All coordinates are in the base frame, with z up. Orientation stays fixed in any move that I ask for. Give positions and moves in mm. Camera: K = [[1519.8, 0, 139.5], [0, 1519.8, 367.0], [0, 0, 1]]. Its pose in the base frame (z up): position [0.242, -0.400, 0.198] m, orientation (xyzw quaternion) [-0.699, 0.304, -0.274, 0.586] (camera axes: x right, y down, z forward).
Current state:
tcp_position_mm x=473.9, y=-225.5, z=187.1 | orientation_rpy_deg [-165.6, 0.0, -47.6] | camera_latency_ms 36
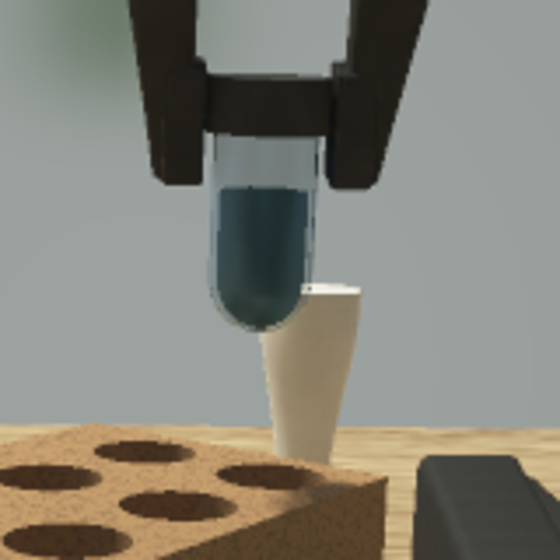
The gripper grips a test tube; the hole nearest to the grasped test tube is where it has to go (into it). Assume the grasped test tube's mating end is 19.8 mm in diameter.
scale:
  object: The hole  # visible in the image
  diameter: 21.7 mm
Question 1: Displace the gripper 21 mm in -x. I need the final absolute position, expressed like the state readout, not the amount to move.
x=452.9, y=-225.5, z=187.1

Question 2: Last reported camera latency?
36 ms
